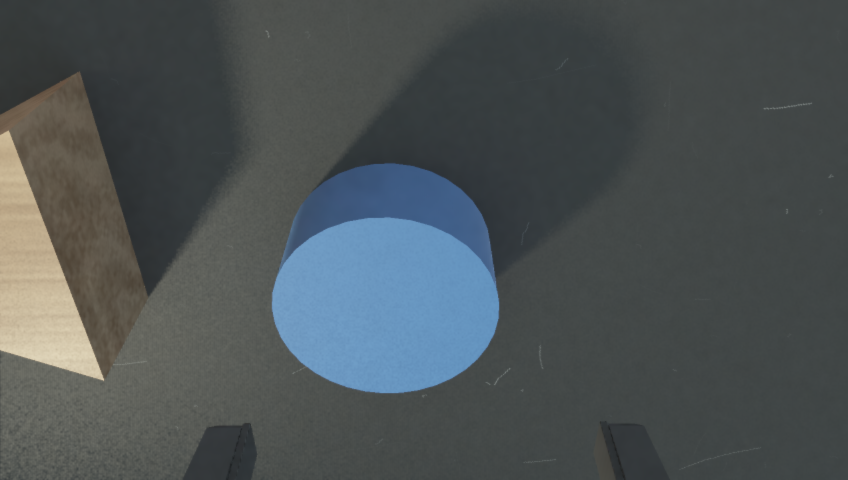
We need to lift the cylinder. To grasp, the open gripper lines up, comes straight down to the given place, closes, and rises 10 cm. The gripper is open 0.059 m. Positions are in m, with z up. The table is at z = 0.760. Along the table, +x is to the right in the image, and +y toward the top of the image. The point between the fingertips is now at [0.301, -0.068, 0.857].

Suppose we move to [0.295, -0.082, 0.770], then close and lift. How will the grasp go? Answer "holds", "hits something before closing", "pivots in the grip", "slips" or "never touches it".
hits something before closing

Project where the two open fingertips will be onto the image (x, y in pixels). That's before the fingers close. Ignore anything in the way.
[300, 231] and [503, 230]

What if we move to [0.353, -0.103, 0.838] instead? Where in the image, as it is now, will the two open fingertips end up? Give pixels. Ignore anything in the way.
[521, 473] and [784, 471]

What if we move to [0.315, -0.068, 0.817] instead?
[355, 295] and [621, 293]

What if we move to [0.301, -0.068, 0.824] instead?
[286, 314] and [562, 312]

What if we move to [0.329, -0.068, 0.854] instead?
[417, 426] and [752, 425]

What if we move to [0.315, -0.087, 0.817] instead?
[357, 359] and [605, 358]
